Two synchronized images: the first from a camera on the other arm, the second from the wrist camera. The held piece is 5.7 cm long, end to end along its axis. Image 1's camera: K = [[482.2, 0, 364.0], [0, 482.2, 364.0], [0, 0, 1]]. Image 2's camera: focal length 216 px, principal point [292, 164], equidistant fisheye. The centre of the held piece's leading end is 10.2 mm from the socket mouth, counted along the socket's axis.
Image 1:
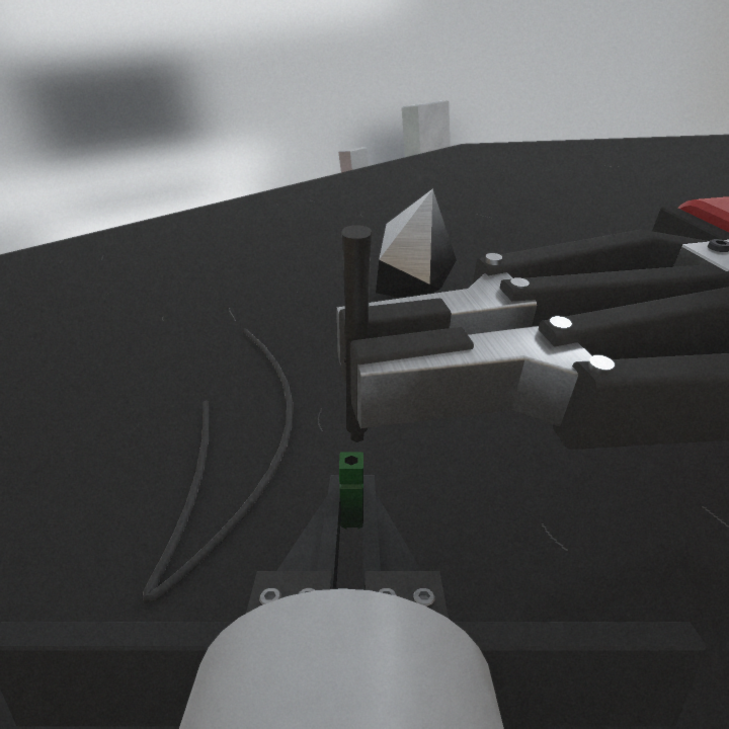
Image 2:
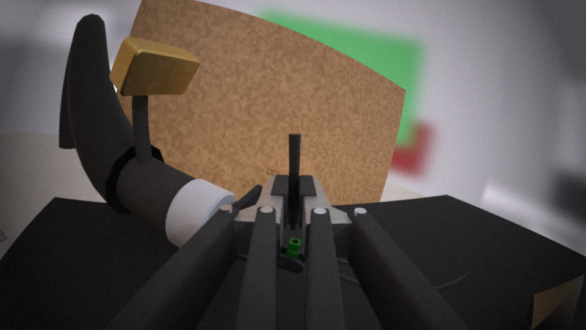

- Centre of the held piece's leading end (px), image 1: [357, 437]
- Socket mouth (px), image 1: [351, 460]
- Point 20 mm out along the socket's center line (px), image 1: [350, 400]
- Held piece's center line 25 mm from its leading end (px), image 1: [357, 362]
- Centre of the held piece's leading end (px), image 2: [292, 228]
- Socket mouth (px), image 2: [295, 241]
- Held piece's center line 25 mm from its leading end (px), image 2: [293, 191]
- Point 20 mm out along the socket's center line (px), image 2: [301, 215]
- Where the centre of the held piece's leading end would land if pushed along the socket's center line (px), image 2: [290, 241]
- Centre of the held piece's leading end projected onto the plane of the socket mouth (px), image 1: [357, 467]

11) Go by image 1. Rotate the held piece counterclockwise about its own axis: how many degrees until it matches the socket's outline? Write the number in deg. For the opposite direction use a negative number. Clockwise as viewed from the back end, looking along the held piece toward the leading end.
3.1

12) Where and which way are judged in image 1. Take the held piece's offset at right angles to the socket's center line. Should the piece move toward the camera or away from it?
away

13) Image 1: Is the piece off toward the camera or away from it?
toward

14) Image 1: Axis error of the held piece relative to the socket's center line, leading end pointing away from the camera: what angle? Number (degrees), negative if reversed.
9.2

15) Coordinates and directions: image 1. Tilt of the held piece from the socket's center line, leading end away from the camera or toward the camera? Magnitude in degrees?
Away, 9.2°

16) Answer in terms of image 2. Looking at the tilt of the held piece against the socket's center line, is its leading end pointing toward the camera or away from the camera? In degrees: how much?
Toward, 0.6°
